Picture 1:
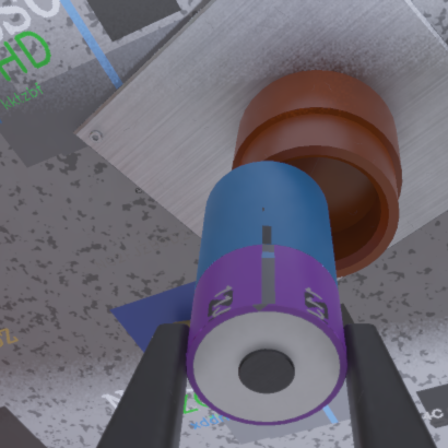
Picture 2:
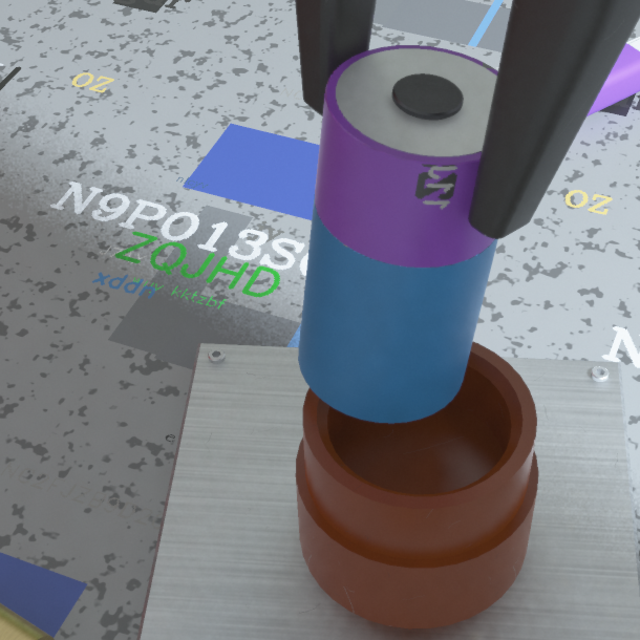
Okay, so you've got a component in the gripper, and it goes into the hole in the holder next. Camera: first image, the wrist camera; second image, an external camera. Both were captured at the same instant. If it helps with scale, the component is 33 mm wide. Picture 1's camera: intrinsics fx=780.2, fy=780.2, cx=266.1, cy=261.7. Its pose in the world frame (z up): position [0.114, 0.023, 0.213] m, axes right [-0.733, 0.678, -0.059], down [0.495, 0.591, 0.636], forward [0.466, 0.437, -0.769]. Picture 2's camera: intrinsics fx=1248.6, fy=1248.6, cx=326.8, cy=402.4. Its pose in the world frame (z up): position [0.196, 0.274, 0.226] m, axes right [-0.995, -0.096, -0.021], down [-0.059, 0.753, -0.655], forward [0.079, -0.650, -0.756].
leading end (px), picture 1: [266, 215]
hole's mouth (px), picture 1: [315, 217]
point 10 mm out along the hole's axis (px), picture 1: [314, 239]
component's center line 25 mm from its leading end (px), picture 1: [266, 268]
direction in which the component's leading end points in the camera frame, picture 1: [0.00, -0.56, 0.83]
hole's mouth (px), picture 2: [419, 414]
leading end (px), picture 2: [381, 361]
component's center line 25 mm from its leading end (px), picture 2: [397, 266]
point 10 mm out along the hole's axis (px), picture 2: [421, 379]
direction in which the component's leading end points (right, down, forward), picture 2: [-0.09, 0.67, 0.74]
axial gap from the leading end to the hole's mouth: 3.0 mm
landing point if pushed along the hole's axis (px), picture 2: [380, 371]
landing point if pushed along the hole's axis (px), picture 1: [267, 209]

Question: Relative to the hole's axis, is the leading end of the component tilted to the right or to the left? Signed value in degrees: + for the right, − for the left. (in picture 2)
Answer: -6

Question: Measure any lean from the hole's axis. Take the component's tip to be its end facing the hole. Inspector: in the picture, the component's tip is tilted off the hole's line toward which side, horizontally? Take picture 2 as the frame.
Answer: Left

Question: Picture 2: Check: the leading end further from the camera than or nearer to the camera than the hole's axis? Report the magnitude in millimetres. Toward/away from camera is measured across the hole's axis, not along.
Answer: further, 10.7 mm

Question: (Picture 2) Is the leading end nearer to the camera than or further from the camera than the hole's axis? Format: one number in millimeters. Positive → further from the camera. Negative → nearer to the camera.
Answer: 10.7

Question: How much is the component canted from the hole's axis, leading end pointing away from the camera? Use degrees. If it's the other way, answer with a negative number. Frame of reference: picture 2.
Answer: -2
